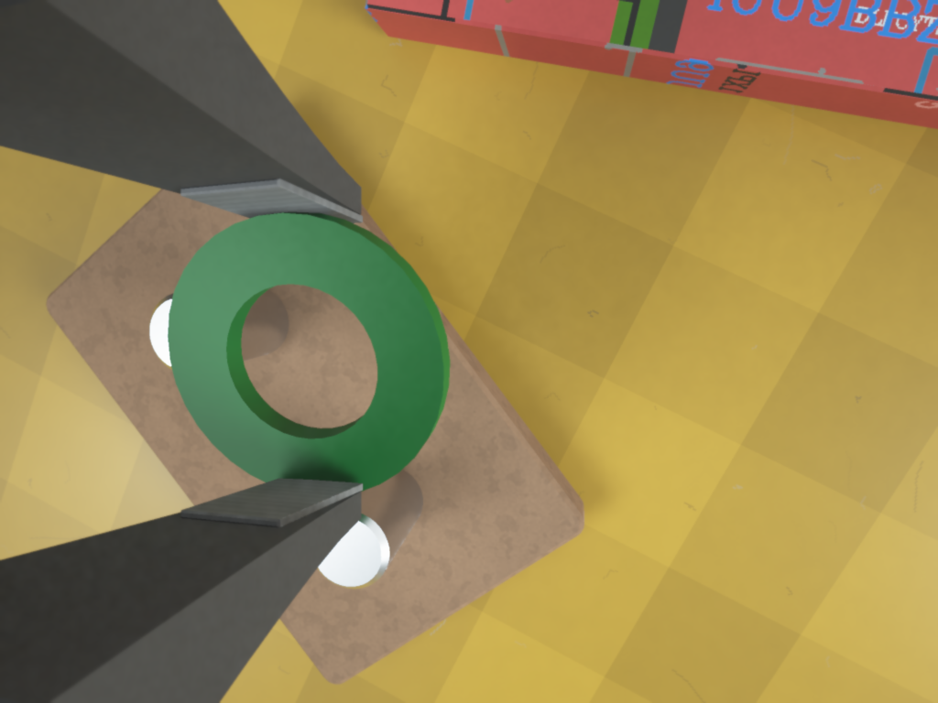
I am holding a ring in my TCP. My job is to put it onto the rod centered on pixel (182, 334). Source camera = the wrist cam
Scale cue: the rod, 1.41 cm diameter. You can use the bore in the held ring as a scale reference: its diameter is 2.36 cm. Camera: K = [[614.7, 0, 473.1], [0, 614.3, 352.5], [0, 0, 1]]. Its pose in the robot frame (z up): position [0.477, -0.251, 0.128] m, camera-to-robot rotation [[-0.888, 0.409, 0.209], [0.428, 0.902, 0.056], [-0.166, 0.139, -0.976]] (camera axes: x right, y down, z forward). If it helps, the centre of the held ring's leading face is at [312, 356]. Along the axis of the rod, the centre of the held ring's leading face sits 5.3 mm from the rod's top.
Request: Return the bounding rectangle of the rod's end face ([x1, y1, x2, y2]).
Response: [150, 297, 216, 370]
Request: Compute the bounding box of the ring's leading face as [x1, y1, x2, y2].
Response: [184, 211, 449, 483]
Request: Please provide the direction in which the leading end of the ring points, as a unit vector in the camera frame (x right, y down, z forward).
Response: [0.20, -0.29, 0.94]
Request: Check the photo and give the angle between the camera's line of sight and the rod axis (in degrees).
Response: 35.4°
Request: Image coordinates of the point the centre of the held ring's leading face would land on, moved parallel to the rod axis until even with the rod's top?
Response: [326, 351]
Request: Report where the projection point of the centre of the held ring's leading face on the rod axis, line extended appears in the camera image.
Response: [161, 338]
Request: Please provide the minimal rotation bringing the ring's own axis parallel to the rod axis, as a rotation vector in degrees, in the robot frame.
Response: [7, -6, 0]
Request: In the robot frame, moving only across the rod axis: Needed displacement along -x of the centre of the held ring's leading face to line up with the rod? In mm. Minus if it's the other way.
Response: -21.6
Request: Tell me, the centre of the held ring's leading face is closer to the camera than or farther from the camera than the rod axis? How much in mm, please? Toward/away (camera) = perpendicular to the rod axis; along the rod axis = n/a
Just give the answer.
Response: closer, 23.9 mm
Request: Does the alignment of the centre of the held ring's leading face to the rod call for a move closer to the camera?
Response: no
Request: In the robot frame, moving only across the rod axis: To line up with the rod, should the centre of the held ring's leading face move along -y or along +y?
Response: -y
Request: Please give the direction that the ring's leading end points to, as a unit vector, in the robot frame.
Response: [-0.10, -0.12, -0.99]
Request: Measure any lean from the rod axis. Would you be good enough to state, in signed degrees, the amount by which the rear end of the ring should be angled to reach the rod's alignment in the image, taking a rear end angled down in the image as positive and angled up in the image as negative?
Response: -8.0°
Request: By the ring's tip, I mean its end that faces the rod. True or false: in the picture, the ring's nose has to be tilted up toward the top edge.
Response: False
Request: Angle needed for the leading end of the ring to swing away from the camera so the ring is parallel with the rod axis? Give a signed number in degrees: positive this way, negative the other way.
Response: 3.9
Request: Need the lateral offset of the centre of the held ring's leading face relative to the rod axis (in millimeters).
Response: 25.2 mm
